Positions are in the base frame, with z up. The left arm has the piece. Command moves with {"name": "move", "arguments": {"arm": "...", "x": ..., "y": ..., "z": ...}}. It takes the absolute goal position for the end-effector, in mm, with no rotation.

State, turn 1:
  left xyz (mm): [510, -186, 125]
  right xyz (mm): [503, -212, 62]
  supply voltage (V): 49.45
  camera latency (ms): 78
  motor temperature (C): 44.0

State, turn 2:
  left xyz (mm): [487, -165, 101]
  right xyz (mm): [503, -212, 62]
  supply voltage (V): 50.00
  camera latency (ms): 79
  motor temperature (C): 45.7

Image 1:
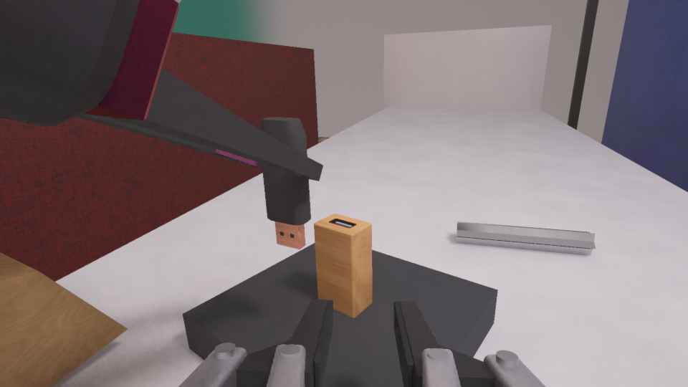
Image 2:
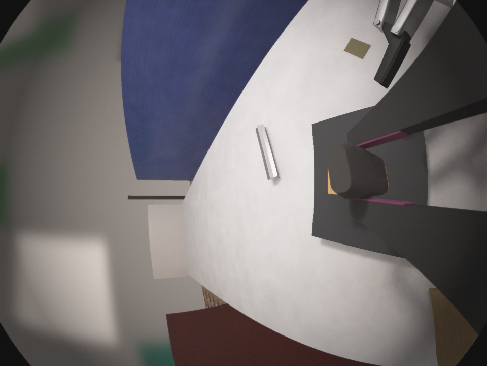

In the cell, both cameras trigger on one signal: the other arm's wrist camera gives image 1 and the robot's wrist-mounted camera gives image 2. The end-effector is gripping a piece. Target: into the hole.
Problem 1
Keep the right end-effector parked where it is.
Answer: {"name": "move", "arguments": {"arm": "right", "x": 503, "y": -212, "z": 62}}
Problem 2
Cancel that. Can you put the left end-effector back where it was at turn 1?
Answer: {"name": "move", "arguments": {"arm": "left", "x": 510, "y": -186, "z": 125}}
